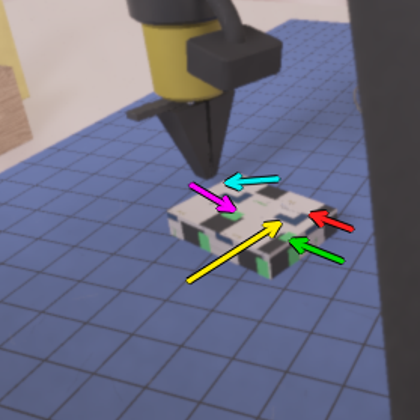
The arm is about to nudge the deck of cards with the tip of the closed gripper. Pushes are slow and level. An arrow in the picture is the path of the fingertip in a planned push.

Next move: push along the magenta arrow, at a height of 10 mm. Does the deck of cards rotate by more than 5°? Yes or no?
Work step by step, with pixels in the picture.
The push goes from (191, 185) to (232, 209).
In the picture, it goes mostly right.
The center of mass is at (253, 221).
The push's line passes through the center of mass.
Pushing right, through the center of mass, slides it with almost no turn.
Answer: No
